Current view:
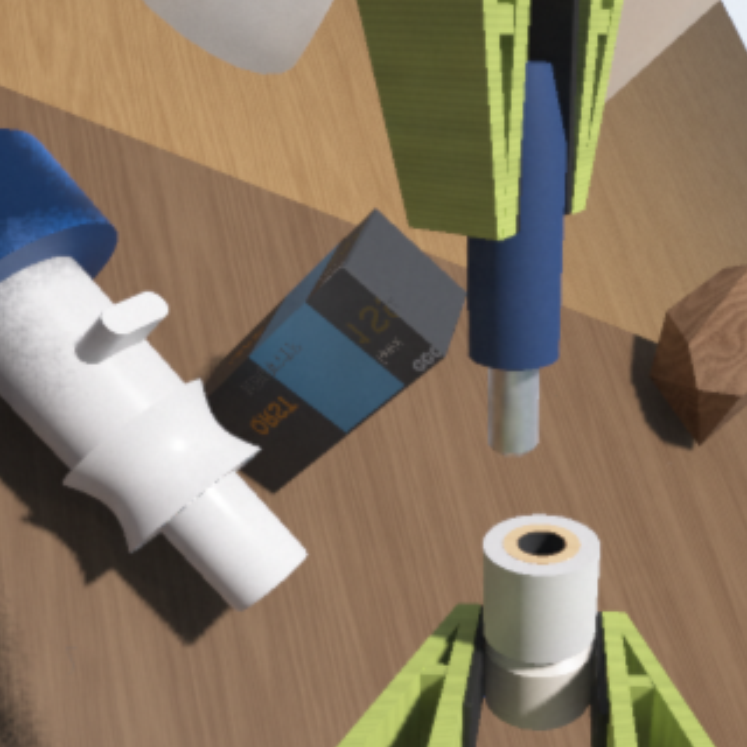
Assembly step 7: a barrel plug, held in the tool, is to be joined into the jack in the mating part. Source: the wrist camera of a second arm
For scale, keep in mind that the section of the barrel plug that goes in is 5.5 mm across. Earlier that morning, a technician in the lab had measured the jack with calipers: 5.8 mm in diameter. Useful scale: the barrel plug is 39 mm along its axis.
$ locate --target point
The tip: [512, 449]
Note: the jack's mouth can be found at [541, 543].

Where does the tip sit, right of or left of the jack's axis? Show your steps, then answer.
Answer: Tip at [512, 449], jack at [541, 543]
Gap along the axis ≈ 11.1 mm
Pushed straight in, it lands at [511, 535]
Its miss has a component of 30.0 px left
Scale that way ≈ 8.63 px/mm
Offset = 30.0 / 8.63 = 3.5 mm
Answer: left
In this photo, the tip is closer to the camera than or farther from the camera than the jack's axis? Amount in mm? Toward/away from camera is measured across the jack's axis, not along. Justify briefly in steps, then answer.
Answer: Tip at [512, 449], jack at [541, 543]
Gap along the axis ≈ 11.1 mm
Pushed straight in, it lands at [511, 535]
Its miss has a component of 7.8 px farther from the camera
Scale that way ≈ 4.42 px/mm
Offset = 7.8 / 4.42 = 1.8 mm
Answer: 1.8 mm farther
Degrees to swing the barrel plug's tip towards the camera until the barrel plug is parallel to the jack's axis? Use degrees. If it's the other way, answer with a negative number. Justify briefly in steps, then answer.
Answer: If it were straight, the barrel plug would be seen about 65° from end-on
It's seen about 65° from end-on
Its tail end leans 65 - 65 = 0°
Answer: 0
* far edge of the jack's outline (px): [541, 530]
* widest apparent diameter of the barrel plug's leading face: 34 px
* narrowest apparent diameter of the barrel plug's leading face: 15 px
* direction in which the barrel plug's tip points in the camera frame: [-0.03, 0.89, 0.46]
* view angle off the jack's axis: 59°
